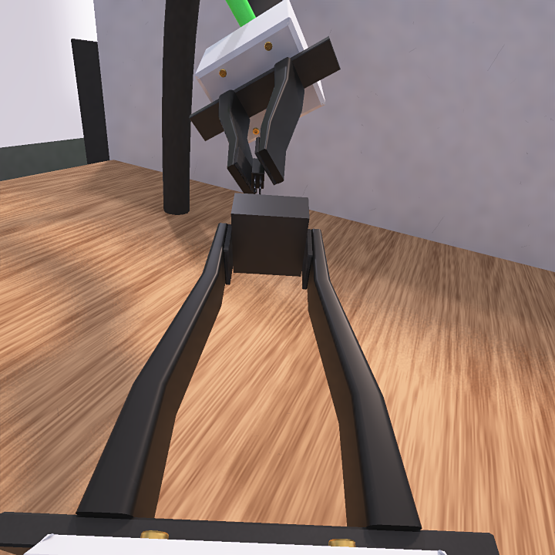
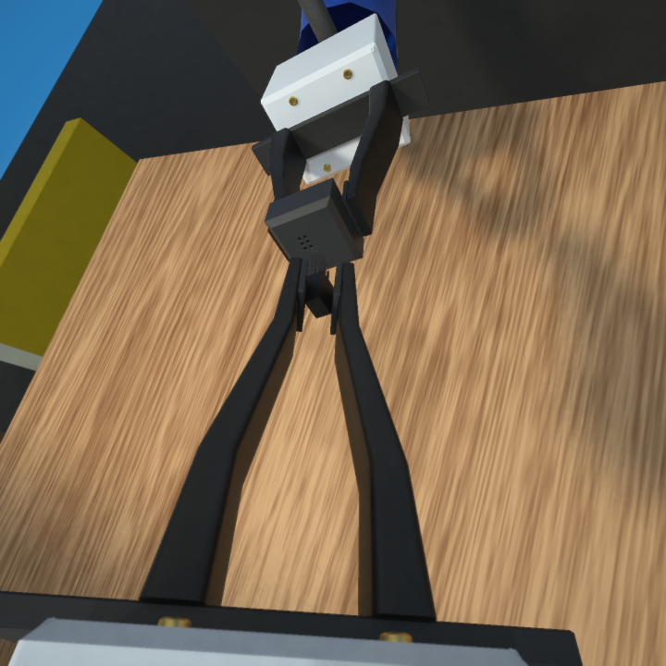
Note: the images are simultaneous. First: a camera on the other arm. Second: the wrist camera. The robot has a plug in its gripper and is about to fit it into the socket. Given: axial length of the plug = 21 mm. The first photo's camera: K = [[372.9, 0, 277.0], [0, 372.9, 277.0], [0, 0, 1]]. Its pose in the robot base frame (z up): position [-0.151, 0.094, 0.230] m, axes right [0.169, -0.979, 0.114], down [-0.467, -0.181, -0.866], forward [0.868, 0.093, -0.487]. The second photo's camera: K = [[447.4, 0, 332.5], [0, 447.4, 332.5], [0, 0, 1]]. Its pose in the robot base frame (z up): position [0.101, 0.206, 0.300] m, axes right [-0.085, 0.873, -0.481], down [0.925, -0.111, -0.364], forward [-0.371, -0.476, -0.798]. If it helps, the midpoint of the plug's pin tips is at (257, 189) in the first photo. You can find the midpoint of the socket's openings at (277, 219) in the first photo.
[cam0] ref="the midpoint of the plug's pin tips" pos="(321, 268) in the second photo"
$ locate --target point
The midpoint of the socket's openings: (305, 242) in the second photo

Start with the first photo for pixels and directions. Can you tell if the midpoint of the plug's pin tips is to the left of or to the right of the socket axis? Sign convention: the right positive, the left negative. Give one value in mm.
-10
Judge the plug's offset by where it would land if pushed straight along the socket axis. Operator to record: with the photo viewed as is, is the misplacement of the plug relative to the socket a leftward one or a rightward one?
Leftward
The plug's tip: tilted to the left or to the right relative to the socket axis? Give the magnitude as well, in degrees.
right, 2°
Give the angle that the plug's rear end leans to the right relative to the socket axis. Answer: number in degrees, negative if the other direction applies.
-2
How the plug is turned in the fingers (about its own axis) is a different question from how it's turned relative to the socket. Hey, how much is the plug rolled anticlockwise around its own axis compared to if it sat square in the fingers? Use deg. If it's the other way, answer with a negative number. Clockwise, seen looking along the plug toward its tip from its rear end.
32
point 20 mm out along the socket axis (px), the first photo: (278, 193)
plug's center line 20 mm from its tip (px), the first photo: (258, 167)
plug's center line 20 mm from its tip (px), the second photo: (318, 306)
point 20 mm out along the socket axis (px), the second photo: (299, 274)
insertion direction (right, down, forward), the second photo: [0.07, -0.74, 0.67]
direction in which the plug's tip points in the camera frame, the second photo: [0.04, -0.74, 0.67]
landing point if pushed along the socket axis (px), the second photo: (326, 233)
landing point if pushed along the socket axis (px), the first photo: (254, 217)
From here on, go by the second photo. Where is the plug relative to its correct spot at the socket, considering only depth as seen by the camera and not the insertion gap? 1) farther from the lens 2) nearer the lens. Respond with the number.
2
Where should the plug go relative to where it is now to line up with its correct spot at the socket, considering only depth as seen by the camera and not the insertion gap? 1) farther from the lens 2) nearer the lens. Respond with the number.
1
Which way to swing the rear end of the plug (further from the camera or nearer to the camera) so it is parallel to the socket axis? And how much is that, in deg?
further, 1°
